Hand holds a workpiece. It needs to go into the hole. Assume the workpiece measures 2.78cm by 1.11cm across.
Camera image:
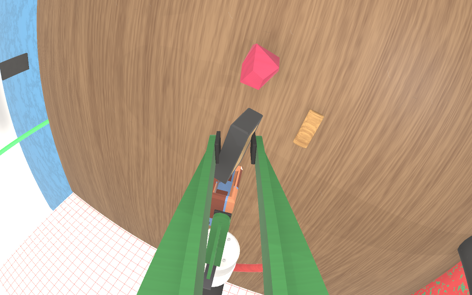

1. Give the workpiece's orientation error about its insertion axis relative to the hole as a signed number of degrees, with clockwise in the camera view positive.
14°

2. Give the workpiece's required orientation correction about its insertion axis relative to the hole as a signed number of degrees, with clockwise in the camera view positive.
-14°

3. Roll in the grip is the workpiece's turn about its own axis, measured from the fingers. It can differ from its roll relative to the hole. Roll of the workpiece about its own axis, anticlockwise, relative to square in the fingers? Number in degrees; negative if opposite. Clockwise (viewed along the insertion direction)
-24

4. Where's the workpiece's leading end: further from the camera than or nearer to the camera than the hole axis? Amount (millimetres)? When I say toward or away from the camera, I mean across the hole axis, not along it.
17.3 mm nearer

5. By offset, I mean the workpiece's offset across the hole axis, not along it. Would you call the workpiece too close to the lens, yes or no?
Yes

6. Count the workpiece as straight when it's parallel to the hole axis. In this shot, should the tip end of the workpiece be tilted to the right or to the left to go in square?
It should be tilted to the right.

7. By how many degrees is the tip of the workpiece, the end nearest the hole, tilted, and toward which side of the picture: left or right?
9° to the left

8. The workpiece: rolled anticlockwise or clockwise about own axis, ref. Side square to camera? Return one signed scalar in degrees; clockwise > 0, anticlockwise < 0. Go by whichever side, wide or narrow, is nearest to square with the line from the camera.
9
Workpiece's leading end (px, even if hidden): (226, 169)
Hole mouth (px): (226, 180)
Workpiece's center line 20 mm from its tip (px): (235, 149)
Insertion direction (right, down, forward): [-0.17, 0.77, 0.61]
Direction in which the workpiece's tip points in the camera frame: [-0.32, 0.71, 0.62]
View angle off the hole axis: 43°
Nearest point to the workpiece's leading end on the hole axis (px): (231, 154)
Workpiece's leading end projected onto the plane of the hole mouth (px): (221, 195)
